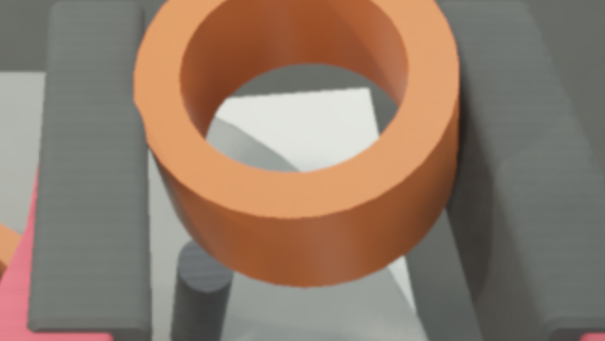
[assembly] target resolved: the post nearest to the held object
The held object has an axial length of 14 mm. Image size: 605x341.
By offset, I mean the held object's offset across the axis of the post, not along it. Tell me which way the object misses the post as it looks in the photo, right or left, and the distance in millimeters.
Right, 7 millimeters
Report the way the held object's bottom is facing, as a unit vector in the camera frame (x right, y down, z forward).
[0.20, 0.57, 0.79]
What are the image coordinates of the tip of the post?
(206, 263)
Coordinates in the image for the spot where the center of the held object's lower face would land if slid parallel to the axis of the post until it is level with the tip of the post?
(272, 274)
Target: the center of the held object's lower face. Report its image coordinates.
(306, 151)
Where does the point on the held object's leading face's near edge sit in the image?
(280, 287)
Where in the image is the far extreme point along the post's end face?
(212, 237)
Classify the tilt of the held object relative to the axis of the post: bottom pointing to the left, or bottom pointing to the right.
right
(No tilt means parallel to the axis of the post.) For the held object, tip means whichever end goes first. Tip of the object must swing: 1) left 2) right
1
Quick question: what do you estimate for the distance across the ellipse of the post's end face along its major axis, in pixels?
59
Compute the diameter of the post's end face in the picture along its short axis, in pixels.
55
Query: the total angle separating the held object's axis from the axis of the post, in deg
12
